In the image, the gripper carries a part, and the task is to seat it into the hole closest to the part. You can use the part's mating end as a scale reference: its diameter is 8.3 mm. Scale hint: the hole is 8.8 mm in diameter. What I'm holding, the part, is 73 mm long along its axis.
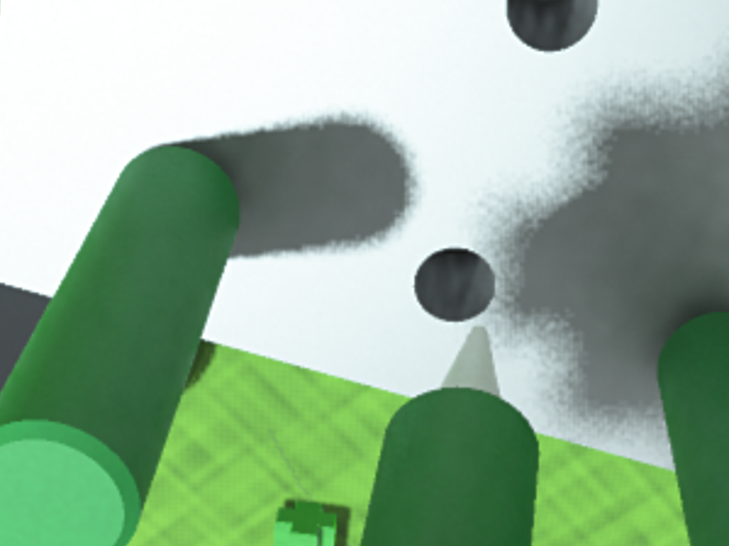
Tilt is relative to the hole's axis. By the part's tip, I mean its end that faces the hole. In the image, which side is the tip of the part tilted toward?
Right
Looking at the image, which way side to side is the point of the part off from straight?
Right
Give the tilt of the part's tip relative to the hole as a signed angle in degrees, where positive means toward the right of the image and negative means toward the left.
+4°
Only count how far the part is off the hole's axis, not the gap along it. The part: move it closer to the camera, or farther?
Farther
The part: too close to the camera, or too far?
Too close
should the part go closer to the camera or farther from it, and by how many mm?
farther from the camera, 4.5 mm
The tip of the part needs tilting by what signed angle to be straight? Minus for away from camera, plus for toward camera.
-5°
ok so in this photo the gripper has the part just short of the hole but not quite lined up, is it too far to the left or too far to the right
too far to the right
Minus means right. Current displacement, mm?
-2.6 mm
